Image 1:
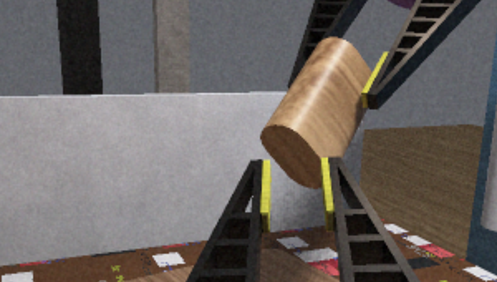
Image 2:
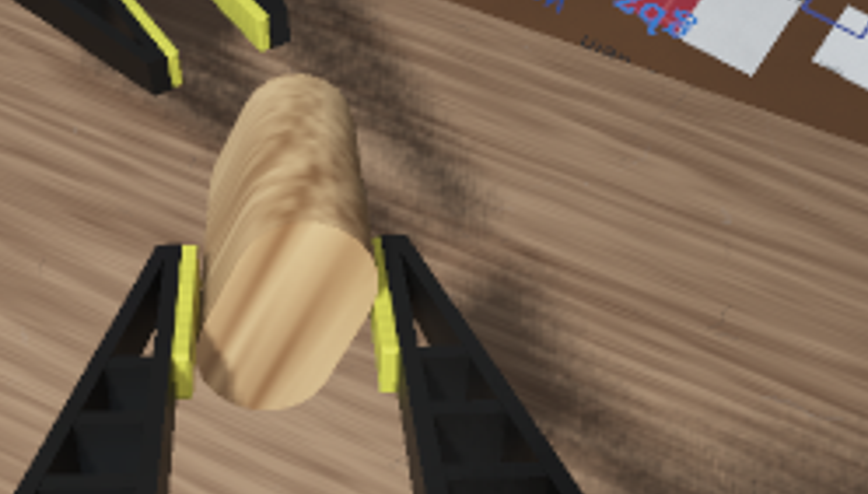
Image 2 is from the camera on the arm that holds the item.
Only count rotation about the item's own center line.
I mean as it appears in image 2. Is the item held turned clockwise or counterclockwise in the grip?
clockwise
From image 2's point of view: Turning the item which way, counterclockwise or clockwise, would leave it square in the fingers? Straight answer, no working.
counterclockwise
